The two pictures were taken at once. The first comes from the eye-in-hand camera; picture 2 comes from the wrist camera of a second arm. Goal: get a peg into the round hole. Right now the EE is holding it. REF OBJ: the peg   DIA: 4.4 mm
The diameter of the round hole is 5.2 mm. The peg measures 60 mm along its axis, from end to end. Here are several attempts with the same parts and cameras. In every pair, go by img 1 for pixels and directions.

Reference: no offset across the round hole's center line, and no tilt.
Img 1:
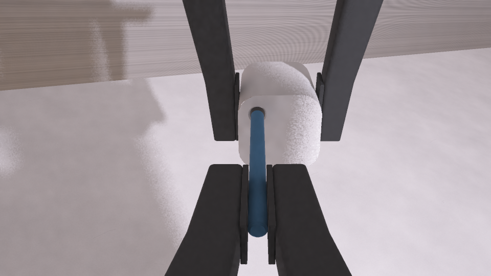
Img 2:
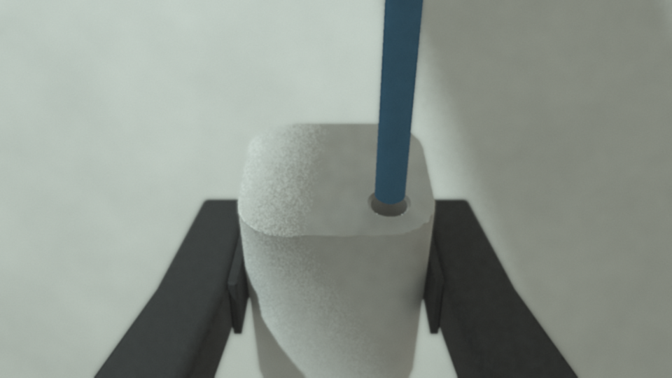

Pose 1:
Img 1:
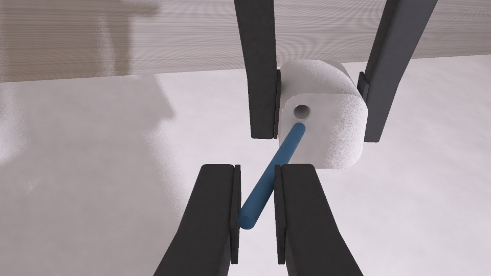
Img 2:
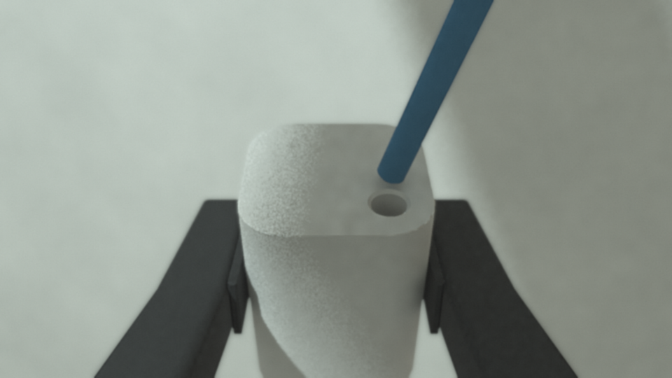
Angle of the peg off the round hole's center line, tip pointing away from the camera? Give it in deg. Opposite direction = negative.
9

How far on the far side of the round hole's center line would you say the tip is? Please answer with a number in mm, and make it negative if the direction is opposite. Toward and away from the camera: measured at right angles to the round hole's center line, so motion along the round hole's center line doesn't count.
5.1

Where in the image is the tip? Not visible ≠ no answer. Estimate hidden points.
(299, 128)

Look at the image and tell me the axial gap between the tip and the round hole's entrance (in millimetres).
0.6

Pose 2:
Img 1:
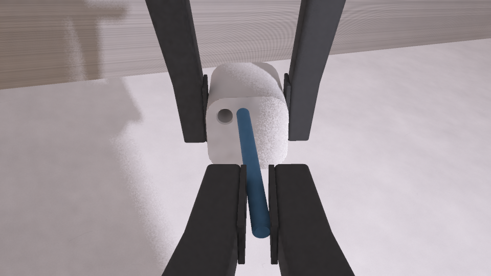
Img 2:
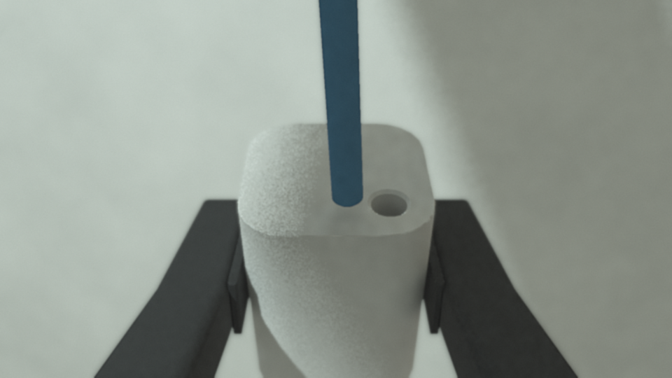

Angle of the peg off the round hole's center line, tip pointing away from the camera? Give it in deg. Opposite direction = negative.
-1

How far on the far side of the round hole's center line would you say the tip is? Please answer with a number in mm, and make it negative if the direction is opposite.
-2.2

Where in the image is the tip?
(242, 113)

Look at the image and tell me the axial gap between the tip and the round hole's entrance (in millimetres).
2.2

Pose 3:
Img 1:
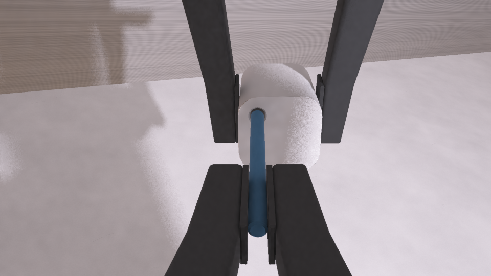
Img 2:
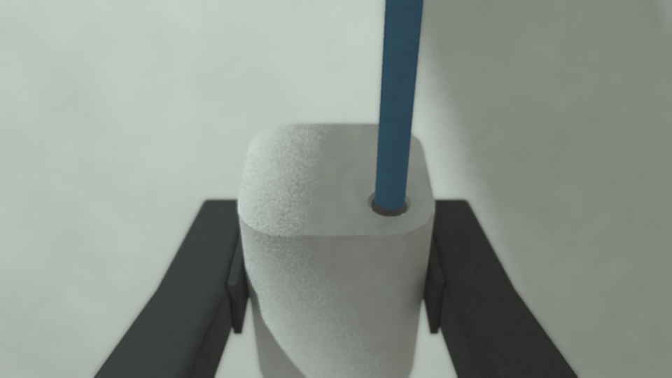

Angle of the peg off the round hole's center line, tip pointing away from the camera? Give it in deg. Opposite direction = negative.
-1

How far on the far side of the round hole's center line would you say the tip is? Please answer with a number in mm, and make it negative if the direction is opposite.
-0.2

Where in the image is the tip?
(257, 115)

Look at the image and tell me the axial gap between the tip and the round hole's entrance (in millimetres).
0.2
